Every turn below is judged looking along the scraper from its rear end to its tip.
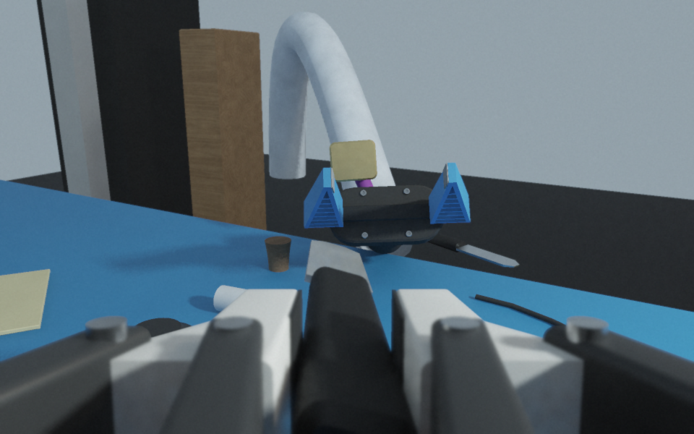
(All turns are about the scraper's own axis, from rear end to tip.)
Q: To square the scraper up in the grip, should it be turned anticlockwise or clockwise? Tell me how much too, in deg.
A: 16° anticlockwise
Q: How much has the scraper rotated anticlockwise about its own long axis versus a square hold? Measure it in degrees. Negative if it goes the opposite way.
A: -16
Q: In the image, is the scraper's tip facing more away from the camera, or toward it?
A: away
